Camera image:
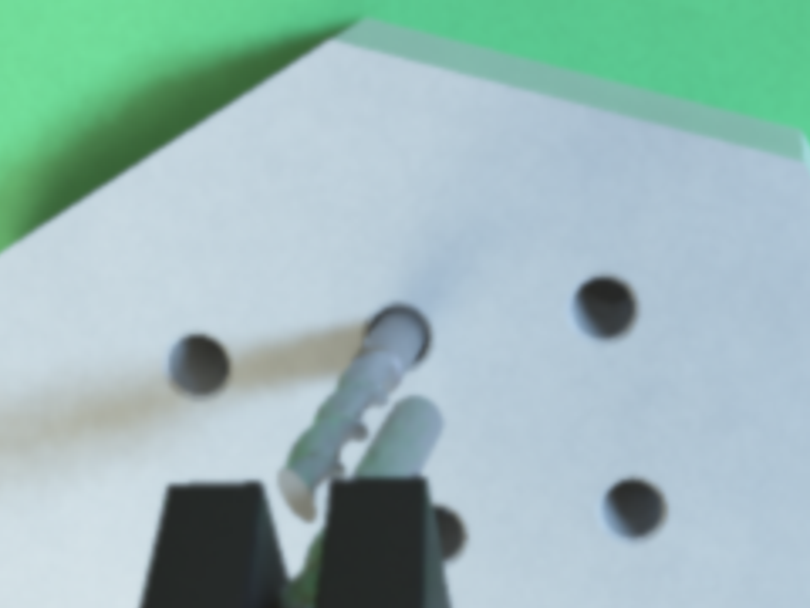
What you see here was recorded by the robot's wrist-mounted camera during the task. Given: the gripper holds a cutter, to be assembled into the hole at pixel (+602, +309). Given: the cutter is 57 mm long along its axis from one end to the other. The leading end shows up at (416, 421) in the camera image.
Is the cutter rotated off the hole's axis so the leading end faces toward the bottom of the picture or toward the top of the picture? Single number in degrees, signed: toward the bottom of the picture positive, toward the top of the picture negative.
0.2
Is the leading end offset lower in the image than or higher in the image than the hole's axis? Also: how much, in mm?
lower, 3 mm
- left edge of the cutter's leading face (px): (388, 421)
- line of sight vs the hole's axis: 12.0°
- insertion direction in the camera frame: [0.09, -0.37, 0.92]
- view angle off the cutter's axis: 16.0°
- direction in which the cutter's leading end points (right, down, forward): [0.09, -0.37, 0.92]
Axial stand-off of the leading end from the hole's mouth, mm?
Can't tell exactly when looking along the axis: roughly 11 to 30 mm. A look from the side would help.
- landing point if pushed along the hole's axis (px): (454, 349)
